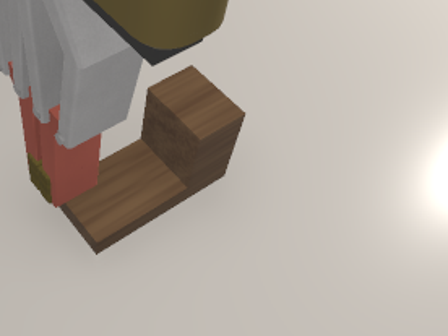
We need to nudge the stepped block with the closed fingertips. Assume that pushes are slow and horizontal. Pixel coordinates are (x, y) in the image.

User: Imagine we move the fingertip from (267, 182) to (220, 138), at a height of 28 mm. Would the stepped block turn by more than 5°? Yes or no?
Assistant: Yes
